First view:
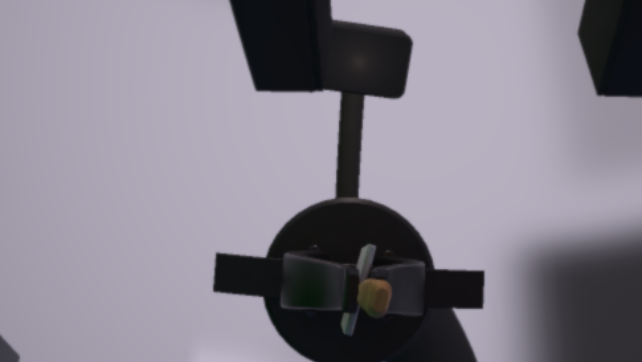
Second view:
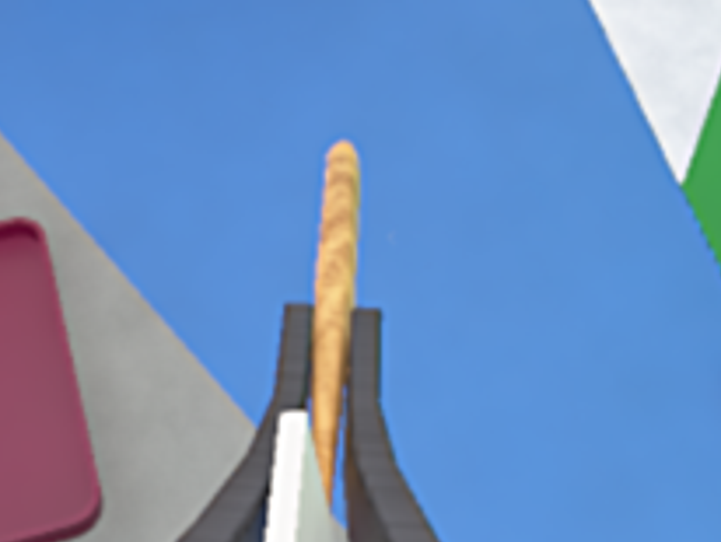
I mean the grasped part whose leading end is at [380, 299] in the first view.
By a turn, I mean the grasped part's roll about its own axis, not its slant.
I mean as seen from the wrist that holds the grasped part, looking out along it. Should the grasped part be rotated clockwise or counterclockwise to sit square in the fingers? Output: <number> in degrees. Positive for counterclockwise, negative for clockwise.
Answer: -12.0
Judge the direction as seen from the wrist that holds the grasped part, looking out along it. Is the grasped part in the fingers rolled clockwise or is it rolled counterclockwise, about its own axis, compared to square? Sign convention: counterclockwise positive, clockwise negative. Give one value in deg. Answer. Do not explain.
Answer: +12.0
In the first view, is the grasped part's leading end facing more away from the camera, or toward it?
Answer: toward
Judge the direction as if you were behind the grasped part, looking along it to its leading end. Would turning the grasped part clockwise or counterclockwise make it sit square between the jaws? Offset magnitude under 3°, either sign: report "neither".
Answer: clockwise
